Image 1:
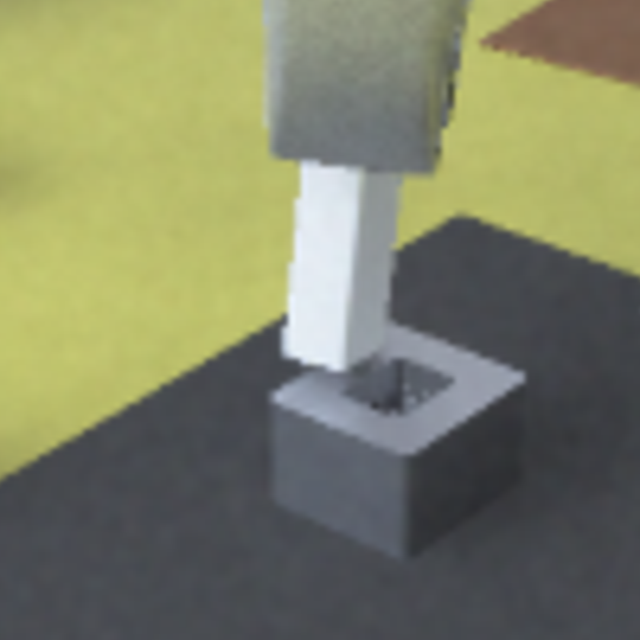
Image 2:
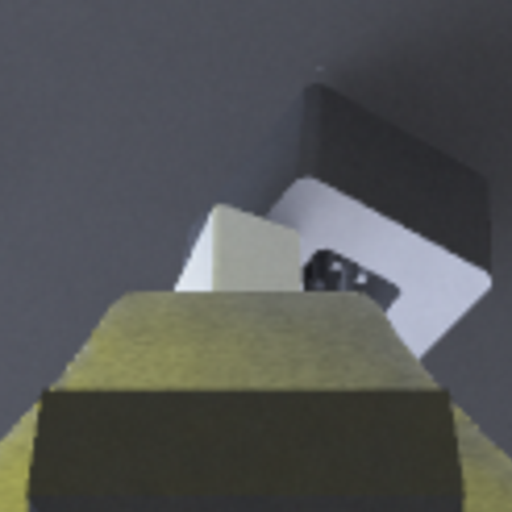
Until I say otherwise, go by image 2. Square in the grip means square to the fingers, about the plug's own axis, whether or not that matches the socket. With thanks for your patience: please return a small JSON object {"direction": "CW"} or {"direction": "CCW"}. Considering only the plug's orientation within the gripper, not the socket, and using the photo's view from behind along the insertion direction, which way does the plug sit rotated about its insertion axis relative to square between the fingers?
{"direction": "CW"}
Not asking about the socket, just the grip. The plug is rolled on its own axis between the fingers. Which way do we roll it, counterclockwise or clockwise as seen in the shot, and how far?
Counterclockwise, 22.5°
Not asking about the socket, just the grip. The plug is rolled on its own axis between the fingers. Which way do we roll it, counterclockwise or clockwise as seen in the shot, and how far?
Counterclockwise, 22.5°
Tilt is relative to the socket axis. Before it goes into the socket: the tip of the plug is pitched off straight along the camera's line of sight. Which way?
Away from the lens
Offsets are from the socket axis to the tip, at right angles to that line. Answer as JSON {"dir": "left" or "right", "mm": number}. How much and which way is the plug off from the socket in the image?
{"dir": "left", "mm": 7.8}
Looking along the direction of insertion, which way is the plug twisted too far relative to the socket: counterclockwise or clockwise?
counterclockwise
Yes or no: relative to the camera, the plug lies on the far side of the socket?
No
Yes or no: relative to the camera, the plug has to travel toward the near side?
No
